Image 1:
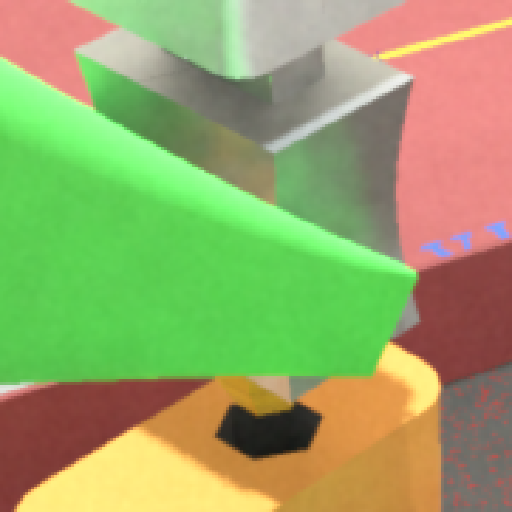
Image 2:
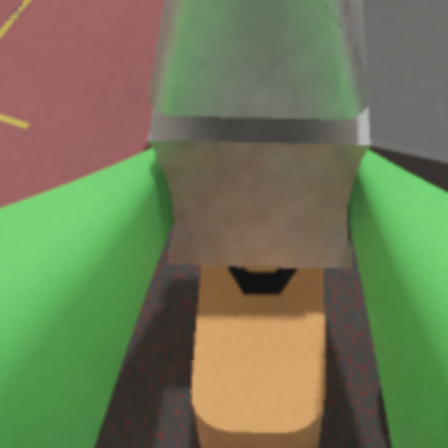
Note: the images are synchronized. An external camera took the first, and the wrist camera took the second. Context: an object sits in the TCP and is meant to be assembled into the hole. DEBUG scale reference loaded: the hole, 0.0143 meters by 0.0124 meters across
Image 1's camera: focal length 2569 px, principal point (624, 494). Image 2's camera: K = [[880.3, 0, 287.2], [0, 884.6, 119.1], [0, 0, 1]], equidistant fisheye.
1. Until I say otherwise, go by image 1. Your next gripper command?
It's lined up and straight, so push it straight in.
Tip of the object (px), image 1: (267, 394)
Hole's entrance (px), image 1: (269, 426)
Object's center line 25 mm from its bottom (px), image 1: (255, 227)
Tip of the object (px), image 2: (262, 255)
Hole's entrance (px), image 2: (262, 268)
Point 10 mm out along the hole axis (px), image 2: (262, 241)
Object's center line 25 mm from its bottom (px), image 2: (261, 176)
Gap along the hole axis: 5 mm
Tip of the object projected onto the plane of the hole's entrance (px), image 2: (262, 268)
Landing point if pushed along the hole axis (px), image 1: (269, 426)
